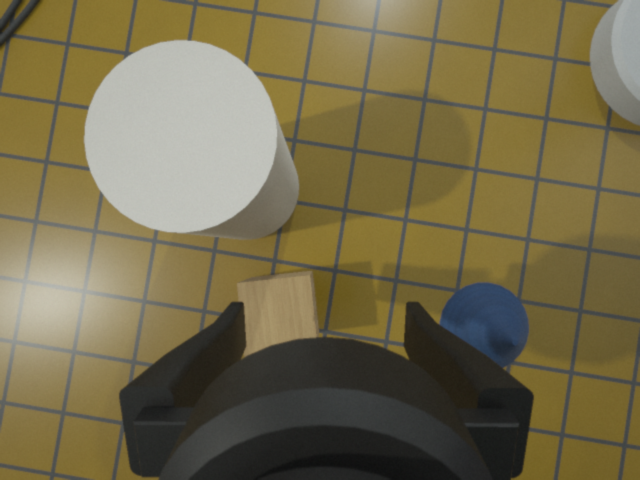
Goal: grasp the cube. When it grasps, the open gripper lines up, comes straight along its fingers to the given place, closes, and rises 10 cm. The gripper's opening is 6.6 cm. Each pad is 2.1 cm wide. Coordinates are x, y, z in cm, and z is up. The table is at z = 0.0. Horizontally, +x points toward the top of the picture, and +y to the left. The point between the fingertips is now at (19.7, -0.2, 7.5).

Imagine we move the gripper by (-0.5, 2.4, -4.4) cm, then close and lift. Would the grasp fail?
No

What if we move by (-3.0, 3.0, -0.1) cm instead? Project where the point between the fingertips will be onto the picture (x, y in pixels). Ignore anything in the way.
(253, 397)

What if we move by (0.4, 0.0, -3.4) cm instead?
(324, 302)
